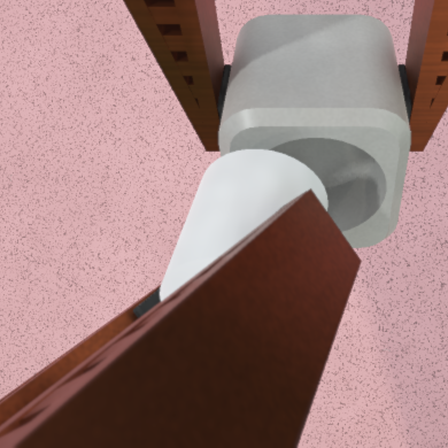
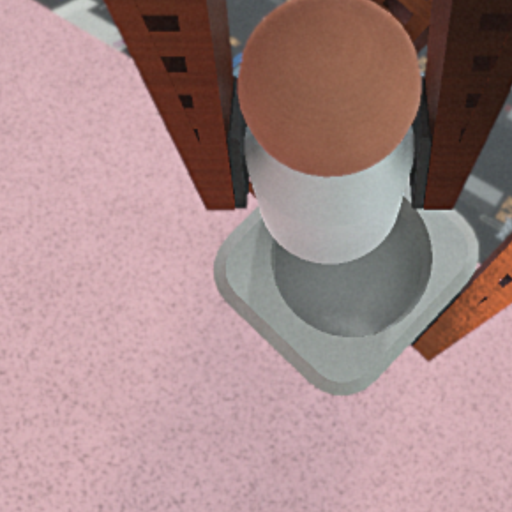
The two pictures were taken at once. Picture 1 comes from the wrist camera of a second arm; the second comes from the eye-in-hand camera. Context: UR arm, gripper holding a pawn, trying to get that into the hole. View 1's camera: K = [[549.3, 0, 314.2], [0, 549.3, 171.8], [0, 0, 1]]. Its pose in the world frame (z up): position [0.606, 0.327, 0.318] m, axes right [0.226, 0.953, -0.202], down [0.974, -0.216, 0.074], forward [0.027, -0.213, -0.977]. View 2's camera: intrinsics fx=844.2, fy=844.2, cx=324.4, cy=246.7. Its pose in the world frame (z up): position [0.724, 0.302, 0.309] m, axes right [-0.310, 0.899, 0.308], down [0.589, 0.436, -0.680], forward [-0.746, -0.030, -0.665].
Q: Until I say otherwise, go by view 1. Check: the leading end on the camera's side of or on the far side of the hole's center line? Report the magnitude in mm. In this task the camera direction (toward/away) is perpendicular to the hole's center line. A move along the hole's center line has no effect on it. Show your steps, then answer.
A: Leading end at [264, 197], hole at [315, 190]
Gap along the axis ≈ 5.8 mm
Pushed straight in, it lands at [266, 175]
Its miss has a component of 12.9 px towards the camera
Scale that way ≈ 3.5 px/mm
Offset = 12.9 / 3.5 = 3.7 mm
Answer: Camera's side, 3.7 mm
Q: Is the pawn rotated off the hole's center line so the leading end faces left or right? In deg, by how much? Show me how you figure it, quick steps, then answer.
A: Leading end at [264, 197]
10 mm back along its center line: [254, 236]
If it were straight, that would be at [260, 239]
The difference has a component of 6.0 px left
At about 5.72 px/mm, that's 6.0 / 5.72 = 1.0 mm
Its rear end leans asin(1.0 / 10) = 6° that way, so its leading end points right
Answer: Right, 6°
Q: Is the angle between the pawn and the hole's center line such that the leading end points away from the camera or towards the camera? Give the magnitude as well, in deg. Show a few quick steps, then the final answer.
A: If it were straight, the pawn would be seen about 48° from end-on
It's seen about 45° from end-on
Its rear end leans 48 - 45 = 3° towards the camera, so its leading end points away from the camera
Answer: Away, 3°
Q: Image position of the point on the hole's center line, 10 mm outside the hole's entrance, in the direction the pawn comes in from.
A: [316, 229]
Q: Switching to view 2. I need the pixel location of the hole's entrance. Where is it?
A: [351, 256]
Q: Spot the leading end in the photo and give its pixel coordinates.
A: [329, 195]
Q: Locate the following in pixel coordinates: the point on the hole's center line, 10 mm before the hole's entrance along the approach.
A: [355, 249]
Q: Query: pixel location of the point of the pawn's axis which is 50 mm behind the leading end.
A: [329, 66]
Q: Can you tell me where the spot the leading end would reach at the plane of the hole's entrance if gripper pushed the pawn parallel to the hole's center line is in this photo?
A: [328, 201]
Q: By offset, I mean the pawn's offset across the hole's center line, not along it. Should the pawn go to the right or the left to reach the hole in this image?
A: The right
